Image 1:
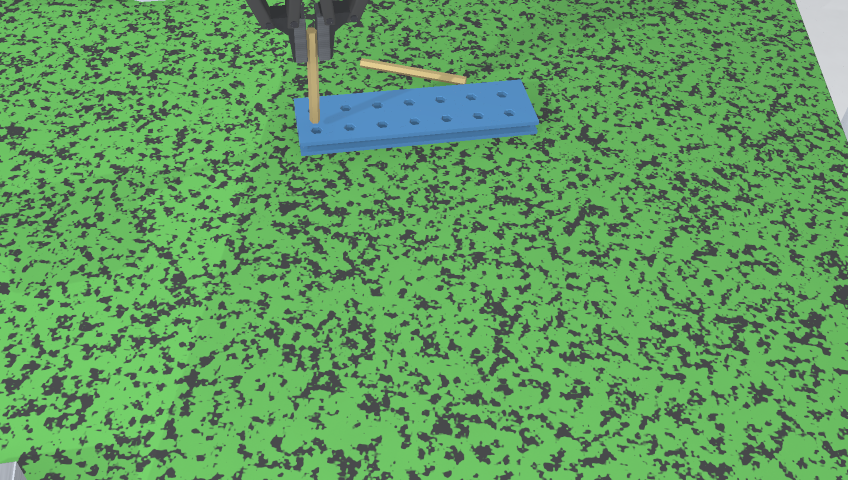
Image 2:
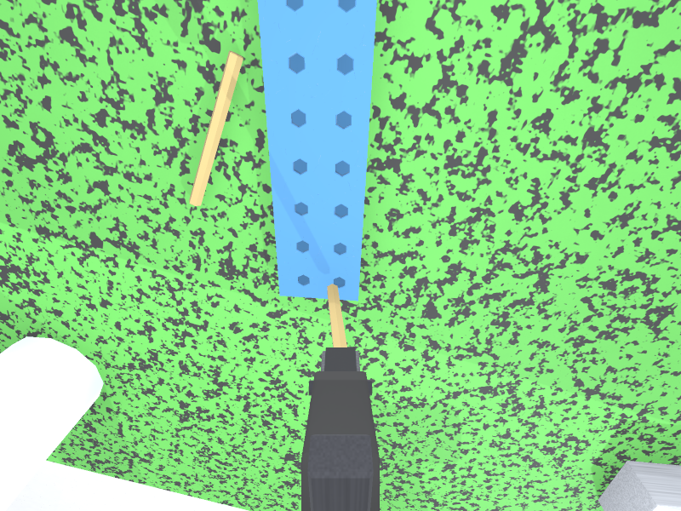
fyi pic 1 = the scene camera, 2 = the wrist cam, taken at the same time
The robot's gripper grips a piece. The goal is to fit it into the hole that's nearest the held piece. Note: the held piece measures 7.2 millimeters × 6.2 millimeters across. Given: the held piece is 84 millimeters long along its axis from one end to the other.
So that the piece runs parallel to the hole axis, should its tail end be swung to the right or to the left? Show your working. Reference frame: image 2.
Tip at (332, 288)
30 mm back along its center line: (336, 320)
If it were straight, that would be at (326, 320)
The difference has a component of 9.9 px to the right
At about 1.92 px/mm, that's 9.9 / 1.92 = 5.2 mm
Its tail end leans asin(5.2 / 30) = 10° that way, so its tip points to the left
Answer: left
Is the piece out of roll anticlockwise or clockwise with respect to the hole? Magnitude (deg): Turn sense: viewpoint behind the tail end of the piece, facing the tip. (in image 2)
anticlockwise, 1°
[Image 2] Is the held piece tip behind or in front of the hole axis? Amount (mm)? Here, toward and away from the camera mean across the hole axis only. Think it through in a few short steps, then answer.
Image 2: tip at (332, 288), hole at (339, 282)
Image 1: tip at (314, 120), hole at (316, 130)
Let g be the gap along the axis, d the offset away from image 2's camera, and s the offset to the right in image 2
s ≈ -3.5 mm
In image 2 it looks 3.8 mm out along the axis: 0.55 g + 0.84 d + 0.01 s = 3.8
In image 1 it looks 6.6 mm out along the axis: 0.77 g + 0.03 d - 0.63 s = 6.6
Solving: g = 5.7 mm, d = 0.8 mm
Answer: behind, 0.8 mm
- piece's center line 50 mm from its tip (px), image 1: (312, 69)
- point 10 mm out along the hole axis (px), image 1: (315, 118)
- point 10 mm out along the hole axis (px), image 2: (337, 292)
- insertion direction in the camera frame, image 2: [0.08, -0.47, 0.88]
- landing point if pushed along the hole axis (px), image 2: (333, 283)
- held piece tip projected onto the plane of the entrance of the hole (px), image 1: (315, 126)
